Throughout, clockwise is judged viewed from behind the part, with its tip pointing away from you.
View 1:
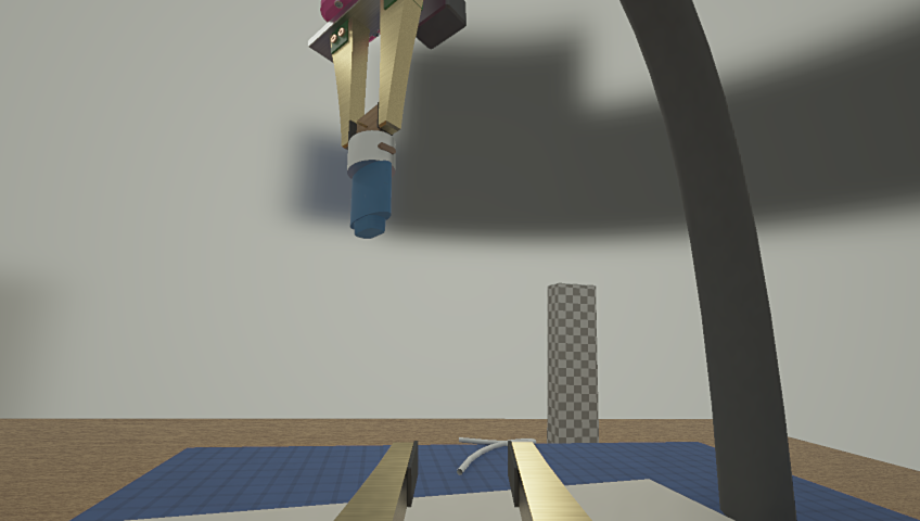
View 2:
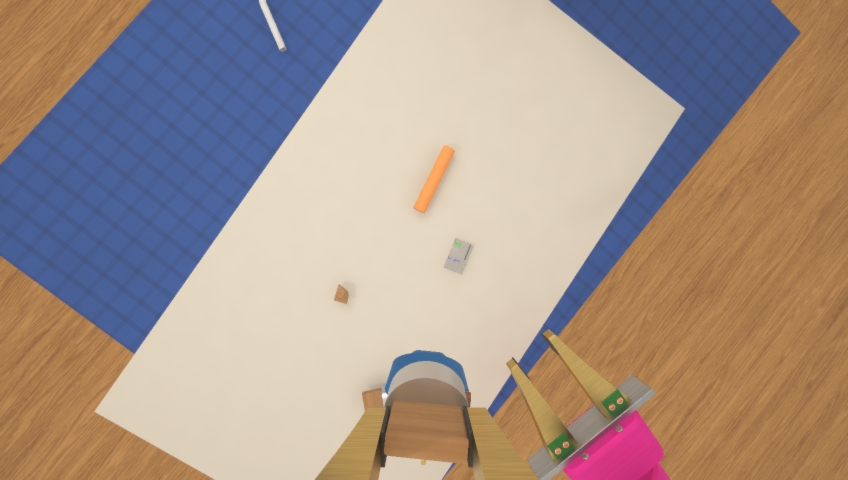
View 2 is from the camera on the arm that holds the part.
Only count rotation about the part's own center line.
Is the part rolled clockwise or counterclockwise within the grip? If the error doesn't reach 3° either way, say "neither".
Clockwise
